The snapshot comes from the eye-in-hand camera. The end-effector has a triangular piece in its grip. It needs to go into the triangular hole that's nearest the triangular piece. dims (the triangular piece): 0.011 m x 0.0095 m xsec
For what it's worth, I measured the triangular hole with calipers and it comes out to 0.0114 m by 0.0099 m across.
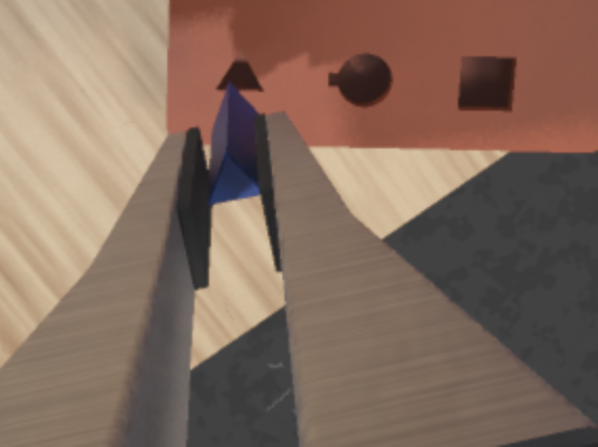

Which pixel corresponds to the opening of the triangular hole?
(240, 77)

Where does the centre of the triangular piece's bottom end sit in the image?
(235, 108)

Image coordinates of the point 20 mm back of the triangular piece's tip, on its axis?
(234, 146)

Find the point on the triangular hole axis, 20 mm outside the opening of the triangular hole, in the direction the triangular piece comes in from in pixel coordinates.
(240, 100)

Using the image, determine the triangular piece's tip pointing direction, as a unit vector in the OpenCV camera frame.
[-0.08, -0.26, 0.96]

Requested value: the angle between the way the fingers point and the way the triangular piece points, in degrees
6

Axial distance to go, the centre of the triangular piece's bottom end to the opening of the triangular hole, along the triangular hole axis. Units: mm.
Unclear when looking along the axis: roughly 22 to 48 mm. A look from the side would help.

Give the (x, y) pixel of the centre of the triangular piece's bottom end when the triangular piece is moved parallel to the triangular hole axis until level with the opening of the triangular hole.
(235, 73)

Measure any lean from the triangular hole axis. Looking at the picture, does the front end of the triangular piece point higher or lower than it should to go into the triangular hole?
higher

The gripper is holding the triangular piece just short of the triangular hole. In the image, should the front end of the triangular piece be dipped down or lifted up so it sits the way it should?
down

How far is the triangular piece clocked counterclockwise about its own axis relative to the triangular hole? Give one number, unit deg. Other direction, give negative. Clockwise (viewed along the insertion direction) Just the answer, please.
13

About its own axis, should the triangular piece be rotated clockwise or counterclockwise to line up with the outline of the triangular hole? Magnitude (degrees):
13° clockwise

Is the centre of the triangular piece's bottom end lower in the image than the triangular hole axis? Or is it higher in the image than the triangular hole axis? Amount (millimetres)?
0.8 mm higher

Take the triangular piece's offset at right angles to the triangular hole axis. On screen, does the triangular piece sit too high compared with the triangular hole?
Yes

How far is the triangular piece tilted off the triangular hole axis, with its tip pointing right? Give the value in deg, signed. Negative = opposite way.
1

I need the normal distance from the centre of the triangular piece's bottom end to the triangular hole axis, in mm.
1.4
